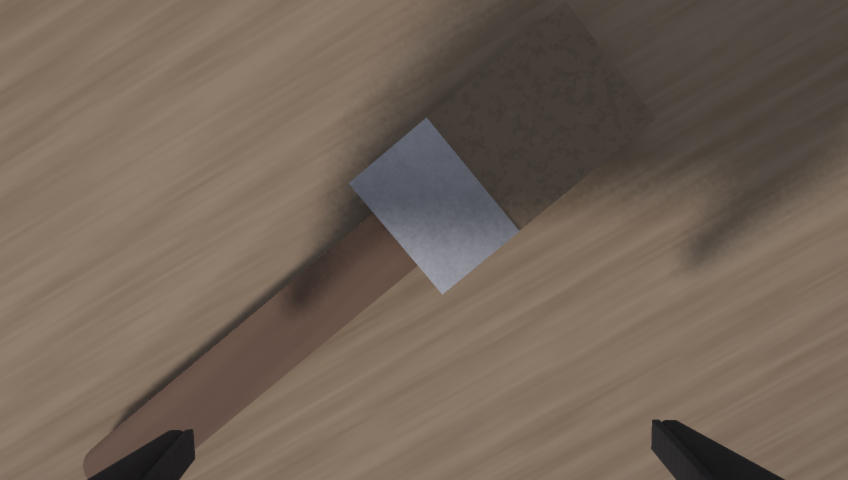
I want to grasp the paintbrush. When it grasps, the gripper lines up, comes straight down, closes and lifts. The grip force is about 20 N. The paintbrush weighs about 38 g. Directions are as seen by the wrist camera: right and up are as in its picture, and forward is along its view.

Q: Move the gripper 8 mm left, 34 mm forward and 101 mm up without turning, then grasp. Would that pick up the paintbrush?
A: No.

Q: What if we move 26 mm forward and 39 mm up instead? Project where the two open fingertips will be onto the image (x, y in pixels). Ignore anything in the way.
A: (232, 255) and (614, 248)

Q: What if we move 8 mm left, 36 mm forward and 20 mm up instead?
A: (213, 323) and (572, 316)
